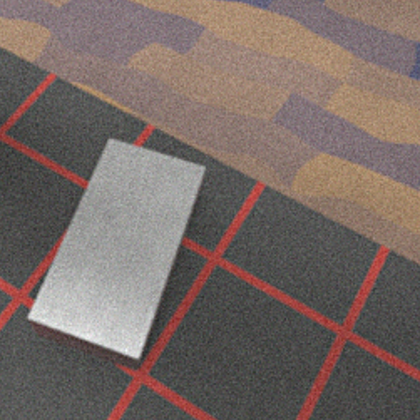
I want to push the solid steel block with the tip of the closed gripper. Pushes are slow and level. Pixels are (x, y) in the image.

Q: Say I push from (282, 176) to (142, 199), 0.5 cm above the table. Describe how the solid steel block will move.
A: It slides, and turns counterclockwise by about 35° (seen from above).
